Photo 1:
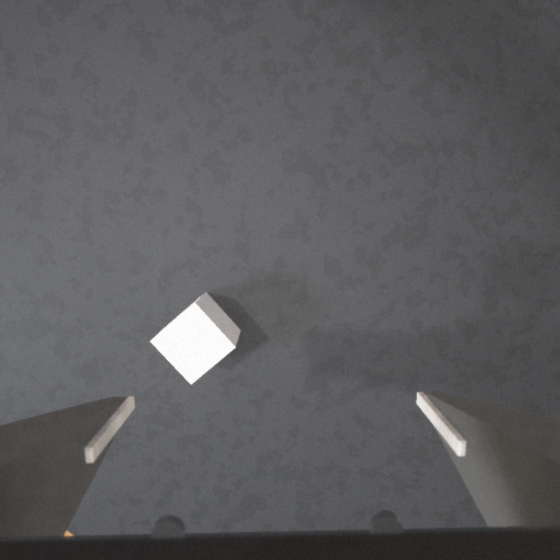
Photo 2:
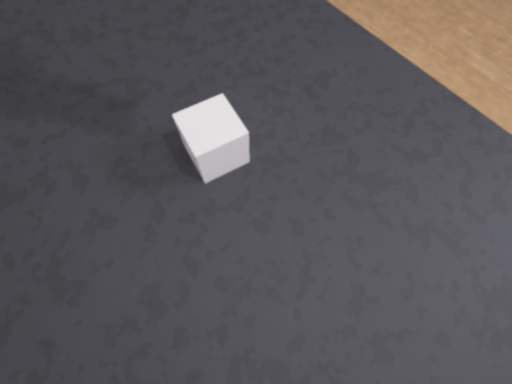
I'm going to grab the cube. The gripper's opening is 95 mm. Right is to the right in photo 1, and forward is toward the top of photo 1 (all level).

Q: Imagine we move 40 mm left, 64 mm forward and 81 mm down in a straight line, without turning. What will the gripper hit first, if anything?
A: Nothing
